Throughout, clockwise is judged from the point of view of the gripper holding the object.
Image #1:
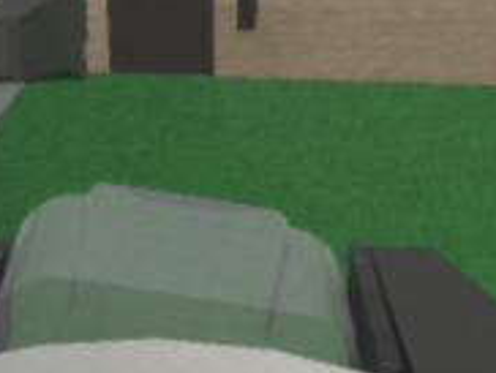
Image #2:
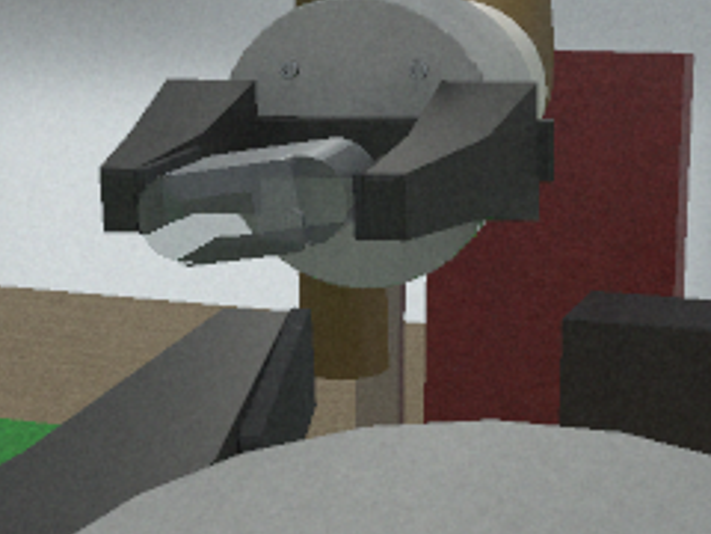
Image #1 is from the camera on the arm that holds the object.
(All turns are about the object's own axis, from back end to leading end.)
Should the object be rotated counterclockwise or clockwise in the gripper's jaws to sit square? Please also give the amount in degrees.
9 degrees counterclockwise
